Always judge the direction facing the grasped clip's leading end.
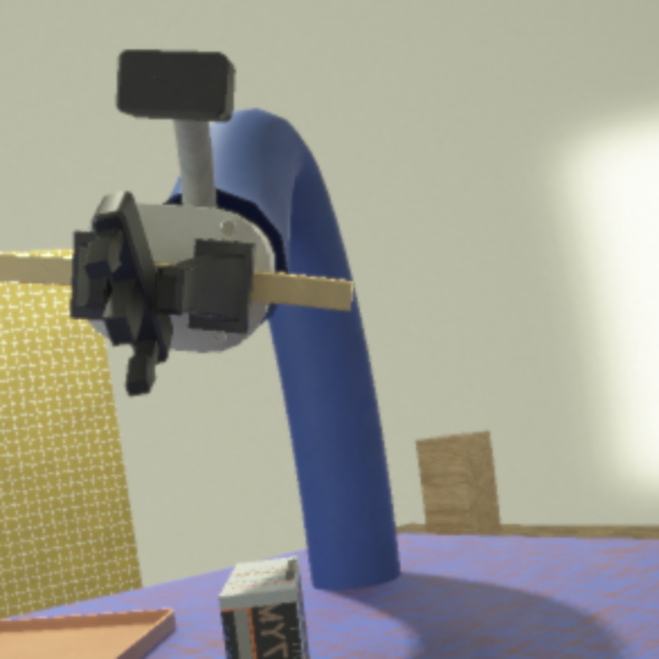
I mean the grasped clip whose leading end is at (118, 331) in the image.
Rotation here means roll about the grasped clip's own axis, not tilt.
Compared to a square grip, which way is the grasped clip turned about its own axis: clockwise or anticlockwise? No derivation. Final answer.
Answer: Anticlockwise
